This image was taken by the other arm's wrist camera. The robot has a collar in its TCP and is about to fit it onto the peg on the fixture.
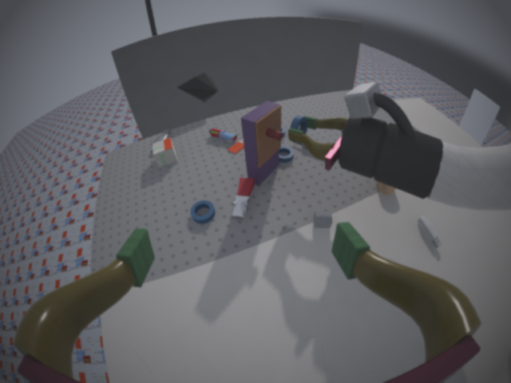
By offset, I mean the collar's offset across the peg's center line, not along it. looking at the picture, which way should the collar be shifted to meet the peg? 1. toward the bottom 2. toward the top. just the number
1
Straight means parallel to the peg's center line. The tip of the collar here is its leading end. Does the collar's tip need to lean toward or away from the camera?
It needs to lean toward the camera.
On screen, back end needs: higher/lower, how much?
Lower, 5.1°
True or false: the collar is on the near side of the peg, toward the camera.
False
